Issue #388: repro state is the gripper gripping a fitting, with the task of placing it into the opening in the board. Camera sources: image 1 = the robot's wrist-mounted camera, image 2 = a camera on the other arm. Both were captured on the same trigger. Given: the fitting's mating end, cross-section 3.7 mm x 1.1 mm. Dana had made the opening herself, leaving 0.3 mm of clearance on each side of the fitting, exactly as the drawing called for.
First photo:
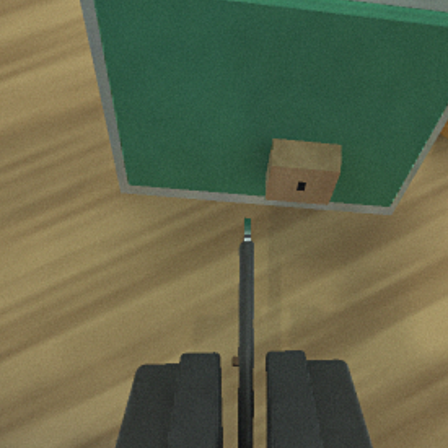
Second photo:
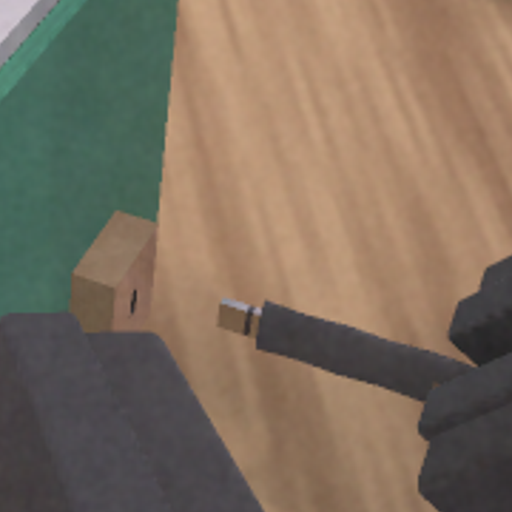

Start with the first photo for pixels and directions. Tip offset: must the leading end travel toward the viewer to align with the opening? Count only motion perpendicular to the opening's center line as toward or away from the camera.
no
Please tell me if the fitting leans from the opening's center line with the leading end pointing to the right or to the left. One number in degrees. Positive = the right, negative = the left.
-3
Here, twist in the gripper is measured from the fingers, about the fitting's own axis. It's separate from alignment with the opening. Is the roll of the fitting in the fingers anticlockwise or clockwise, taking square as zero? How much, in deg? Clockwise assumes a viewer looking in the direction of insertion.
Unclear from this view: somewhere between 24° clockwise and 10° anticlockwise. A closer look or another angle would help.
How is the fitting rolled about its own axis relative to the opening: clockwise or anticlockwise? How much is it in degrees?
Can't tell exactly from this view: probably between 6° clockwise and 28° anticlockwise. I'd look again from closer, or from another side.
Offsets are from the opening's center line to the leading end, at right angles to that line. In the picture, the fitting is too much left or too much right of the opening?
Too much left
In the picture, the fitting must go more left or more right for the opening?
More right
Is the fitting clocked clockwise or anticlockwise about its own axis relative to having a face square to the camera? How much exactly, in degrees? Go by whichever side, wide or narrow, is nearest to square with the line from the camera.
Hard to tell from this view: somewhere between 15° clockwise and 22° anticlockwise. A closer look or another angle would help.
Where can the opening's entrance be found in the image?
[301, 186]
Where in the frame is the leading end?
[246, 221]
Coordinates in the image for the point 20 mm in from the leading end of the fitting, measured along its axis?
[246, 331]
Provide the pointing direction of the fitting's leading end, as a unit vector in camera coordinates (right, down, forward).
[-0.03, -0.96, 0.28]
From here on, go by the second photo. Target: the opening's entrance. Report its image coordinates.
[133, 301]
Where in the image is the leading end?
[219, 311]
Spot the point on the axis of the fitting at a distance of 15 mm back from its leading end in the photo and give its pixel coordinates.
[349, 352]
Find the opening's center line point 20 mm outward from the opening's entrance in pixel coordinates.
[284, 354]
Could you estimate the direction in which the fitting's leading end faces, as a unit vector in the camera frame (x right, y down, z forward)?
[-0.90, -0.28, 0.35]
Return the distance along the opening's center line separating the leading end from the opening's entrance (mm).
14.5
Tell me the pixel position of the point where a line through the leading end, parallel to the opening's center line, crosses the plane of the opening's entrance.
[102, 271]
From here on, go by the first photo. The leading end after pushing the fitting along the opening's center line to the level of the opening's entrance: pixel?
[250, 147]
